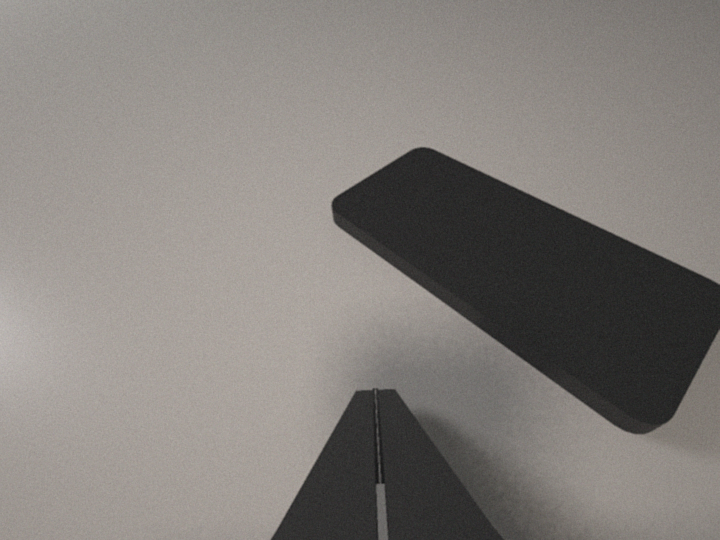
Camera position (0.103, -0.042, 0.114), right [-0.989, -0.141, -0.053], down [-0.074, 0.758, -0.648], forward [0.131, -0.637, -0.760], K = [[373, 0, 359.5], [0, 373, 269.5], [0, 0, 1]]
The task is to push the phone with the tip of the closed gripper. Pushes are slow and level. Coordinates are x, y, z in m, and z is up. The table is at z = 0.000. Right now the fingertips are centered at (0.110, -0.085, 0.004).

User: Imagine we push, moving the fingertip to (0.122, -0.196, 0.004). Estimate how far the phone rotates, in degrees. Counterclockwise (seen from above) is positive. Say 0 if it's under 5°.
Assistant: -23
